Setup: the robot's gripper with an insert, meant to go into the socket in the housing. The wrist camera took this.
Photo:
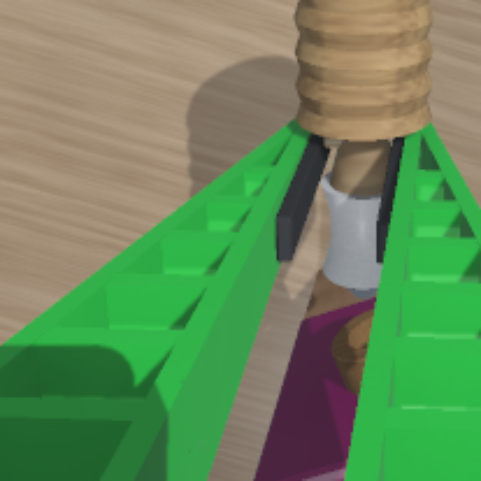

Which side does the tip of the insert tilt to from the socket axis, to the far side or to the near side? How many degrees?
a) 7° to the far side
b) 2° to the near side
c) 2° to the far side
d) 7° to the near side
a
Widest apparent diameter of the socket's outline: 55 px
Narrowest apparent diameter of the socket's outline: 27 px

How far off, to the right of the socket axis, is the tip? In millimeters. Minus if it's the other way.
1.3
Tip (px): (364, 293)
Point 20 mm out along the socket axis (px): (334, 239)

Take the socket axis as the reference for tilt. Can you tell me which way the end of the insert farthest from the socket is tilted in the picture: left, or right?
Right
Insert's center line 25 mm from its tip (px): (364, 171)

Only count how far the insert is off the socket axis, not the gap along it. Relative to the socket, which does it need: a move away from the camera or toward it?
toward
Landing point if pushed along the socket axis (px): (376, 319)
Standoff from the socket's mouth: 6.1 mm
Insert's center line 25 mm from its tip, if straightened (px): (316, 178)
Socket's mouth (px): (373, 330)
